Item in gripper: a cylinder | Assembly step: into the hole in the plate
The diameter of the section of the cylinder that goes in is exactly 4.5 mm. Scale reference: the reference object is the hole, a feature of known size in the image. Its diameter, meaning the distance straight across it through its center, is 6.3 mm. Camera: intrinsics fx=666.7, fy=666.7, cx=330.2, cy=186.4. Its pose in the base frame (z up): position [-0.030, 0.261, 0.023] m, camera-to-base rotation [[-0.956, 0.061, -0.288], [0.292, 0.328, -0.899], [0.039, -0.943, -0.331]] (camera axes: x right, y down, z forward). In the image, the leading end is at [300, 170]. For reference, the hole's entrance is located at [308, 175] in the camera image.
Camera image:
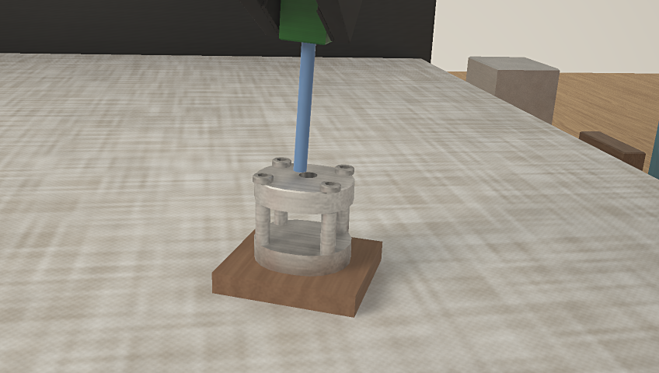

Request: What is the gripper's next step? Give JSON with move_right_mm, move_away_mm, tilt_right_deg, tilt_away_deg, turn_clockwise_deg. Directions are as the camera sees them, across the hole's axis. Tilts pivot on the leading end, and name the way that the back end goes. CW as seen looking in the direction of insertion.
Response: {"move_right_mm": 2.8, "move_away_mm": -0.1, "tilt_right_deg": -2, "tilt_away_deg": 1, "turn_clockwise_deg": 0}
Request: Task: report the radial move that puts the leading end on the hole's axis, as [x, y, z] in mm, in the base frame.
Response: [-2.7, 0.9, 0.0]
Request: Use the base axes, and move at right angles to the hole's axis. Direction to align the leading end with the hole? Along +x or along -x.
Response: -x
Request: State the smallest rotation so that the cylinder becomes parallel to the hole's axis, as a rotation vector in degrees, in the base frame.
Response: [2, 2, 0]
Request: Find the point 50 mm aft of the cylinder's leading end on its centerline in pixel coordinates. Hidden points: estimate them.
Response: [310, 18]
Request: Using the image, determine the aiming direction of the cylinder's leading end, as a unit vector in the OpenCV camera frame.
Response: [-0.08, 0.93, 0.35]
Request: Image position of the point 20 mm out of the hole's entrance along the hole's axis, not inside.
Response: [309, 117]
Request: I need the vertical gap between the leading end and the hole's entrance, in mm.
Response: 1.6 mm
